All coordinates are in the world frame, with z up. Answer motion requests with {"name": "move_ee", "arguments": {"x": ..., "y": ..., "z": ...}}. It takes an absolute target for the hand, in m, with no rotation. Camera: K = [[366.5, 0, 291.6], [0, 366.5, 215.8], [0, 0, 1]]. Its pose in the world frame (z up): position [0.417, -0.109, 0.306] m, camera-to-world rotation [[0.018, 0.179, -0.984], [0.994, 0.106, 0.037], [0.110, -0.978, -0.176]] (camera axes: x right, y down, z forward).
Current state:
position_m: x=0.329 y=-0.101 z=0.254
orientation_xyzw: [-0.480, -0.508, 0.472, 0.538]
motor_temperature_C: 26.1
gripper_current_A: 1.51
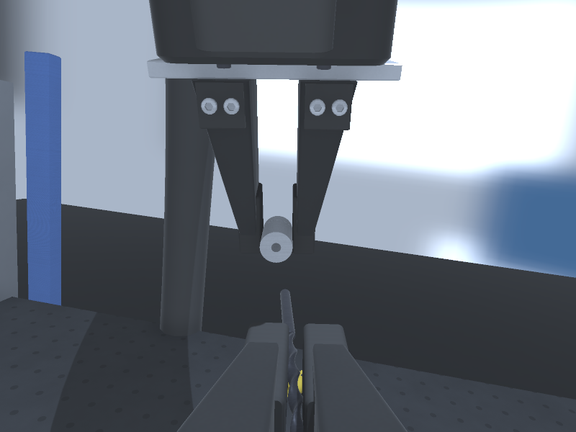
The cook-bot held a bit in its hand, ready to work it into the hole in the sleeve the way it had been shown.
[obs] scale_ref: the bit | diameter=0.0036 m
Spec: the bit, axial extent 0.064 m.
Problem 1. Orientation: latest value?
[-0.480, -0.508, 0.472, 0.538]
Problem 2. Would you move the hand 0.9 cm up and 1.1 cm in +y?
{"name": "move_ee", "arguments": {"x": 0.329, "y": -0.090, "z": 0.263}}
